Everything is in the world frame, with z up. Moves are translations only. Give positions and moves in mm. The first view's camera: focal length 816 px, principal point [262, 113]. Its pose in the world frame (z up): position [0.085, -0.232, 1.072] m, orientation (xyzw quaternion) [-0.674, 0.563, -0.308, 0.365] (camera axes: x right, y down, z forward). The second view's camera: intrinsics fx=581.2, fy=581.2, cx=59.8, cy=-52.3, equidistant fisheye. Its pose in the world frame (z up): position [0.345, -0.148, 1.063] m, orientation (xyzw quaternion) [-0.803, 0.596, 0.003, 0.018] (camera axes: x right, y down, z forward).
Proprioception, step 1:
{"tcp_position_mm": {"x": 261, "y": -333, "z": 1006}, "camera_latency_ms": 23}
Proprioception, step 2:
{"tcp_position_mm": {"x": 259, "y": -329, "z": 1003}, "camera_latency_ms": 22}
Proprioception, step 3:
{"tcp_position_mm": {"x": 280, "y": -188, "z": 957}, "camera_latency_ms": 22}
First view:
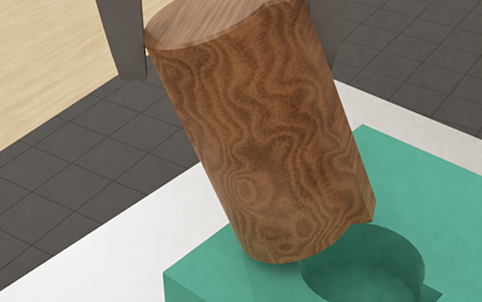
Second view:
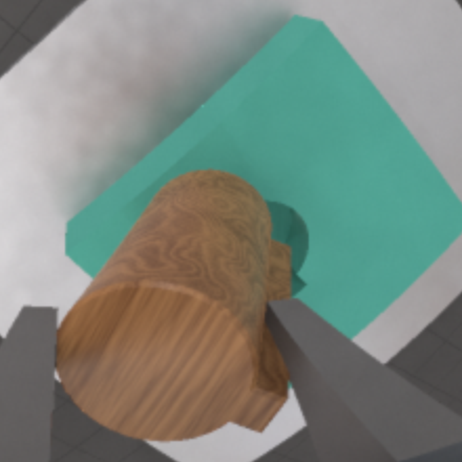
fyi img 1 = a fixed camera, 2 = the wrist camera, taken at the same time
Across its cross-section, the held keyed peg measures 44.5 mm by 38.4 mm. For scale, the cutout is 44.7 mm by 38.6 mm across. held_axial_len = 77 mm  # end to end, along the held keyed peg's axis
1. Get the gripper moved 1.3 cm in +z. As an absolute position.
{"x": 280, "y": -188, "z": 970}
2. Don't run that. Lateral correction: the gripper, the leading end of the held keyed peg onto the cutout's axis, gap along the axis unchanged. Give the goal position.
{"x": 272, "y": -209, "z": 957}
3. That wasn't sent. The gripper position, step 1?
{"x": 261, "y": -333, "z": 1006}
